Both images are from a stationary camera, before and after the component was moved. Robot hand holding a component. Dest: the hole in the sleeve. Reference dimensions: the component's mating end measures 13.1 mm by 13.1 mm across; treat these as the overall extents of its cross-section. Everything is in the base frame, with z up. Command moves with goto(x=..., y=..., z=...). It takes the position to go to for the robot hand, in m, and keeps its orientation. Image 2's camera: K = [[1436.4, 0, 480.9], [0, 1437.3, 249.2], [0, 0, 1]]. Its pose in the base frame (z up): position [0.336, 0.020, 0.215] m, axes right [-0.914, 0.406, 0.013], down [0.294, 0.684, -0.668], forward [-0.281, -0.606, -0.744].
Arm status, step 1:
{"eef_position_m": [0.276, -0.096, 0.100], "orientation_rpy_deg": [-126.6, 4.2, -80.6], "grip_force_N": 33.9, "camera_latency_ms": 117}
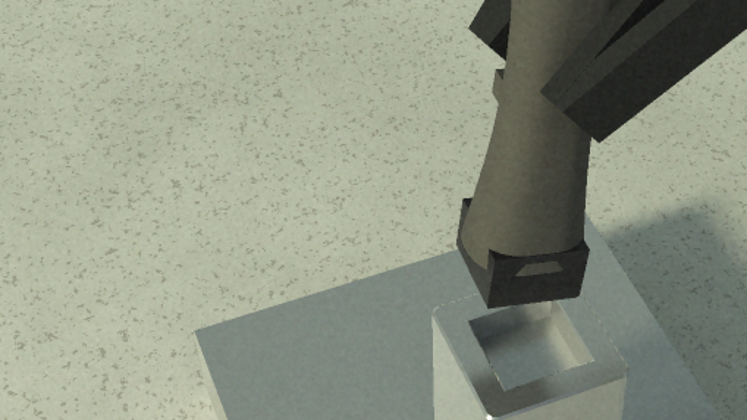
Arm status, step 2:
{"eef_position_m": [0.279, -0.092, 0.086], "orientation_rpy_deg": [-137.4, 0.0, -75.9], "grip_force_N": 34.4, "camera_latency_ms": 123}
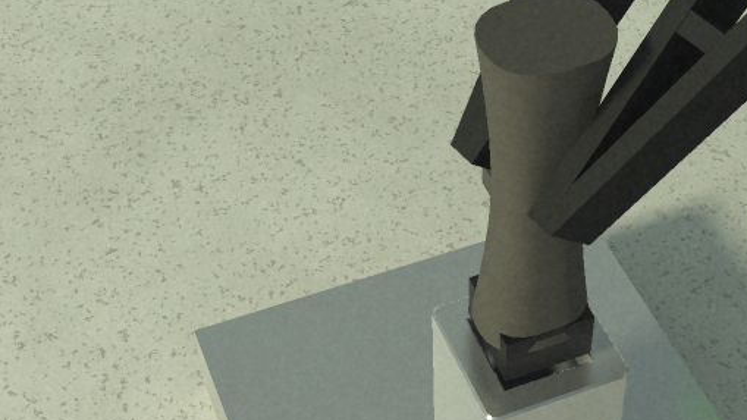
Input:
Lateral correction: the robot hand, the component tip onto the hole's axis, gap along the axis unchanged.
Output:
goto(x=0.279, y=-0.092, z=0.086)
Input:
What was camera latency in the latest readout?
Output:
123 ms
